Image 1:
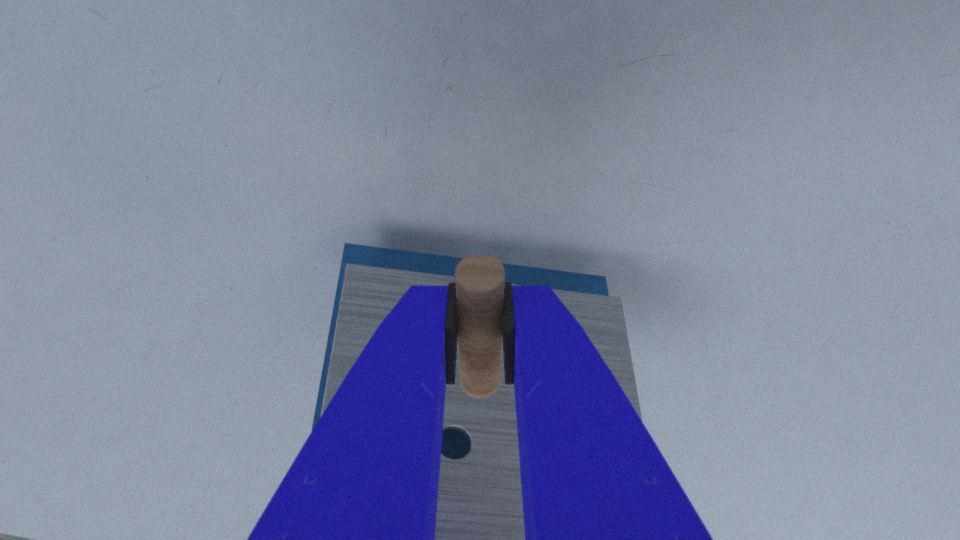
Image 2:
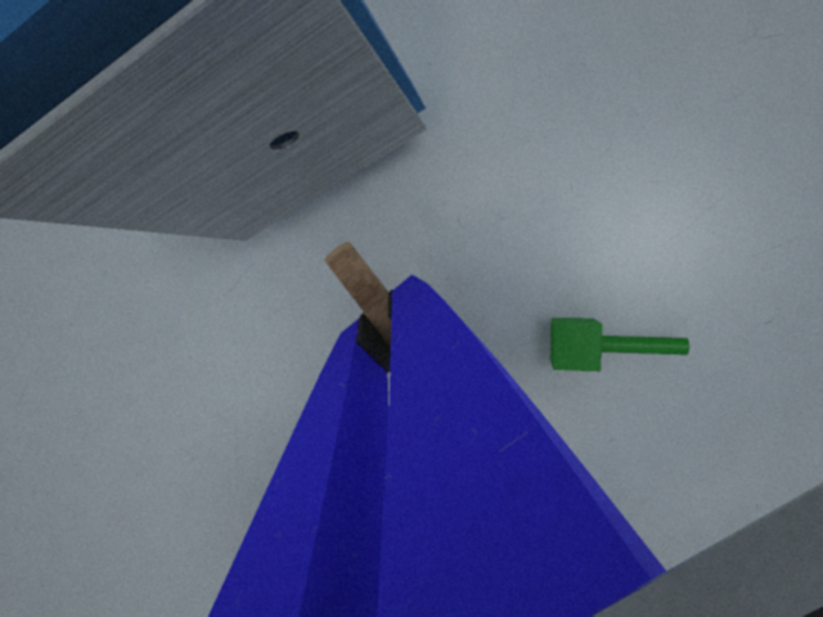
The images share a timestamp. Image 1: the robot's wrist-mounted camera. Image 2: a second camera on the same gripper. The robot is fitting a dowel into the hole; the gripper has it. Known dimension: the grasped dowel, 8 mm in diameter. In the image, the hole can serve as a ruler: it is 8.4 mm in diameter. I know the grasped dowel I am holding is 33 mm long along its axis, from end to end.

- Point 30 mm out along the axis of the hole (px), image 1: (478, 372)
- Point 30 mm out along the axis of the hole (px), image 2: (338, 244)
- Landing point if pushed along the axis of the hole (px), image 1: (453, 454)
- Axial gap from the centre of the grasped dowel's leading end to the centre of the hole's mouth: 32.2 mm
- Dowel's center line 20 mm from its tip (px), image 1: (480, 319)
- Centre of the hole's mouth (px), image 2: (285, 141)
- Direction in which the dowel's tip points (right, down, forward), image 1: [0.00, 0.66, 0.75]
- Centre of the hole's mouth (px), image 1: (454, 441)

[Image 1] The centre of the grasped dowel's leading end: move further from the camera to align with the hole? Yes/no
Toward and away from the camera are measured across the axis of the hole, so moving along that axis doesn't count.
Yes

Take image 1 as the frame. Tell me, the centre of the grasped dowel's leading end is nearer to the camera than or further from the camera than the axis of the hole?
Nearer

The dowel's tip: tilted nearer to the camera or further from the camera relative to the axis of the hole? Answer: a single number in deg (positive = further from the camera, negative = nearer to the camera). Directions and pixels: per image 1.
3
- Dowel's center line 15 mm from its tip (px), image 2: (374, 299)

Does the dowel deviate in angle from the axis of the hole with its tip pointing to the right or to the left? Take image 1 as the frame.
Right

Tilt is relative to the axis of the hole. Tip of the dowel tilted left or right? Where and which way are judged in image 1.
Right
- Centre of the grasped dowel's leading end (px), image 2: (337, 251)
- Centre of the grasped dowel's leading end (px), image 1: (480, 380)
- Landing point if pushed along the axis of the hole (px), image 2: (279, 138)
